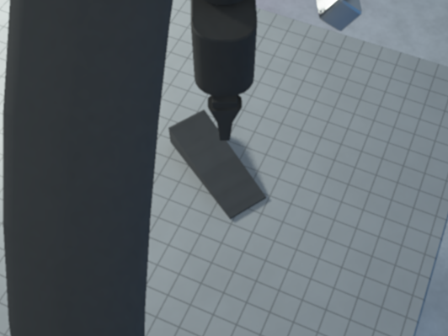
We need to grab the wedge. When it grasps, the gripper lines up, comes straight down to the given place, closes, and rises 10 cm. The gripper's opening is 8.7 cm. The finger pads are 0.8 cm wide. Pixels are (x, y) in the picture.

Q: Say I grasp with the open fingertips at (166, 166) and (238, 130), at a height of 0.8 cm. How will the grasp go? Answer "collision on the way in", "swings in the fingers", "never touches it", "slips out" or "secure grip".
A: secure grip
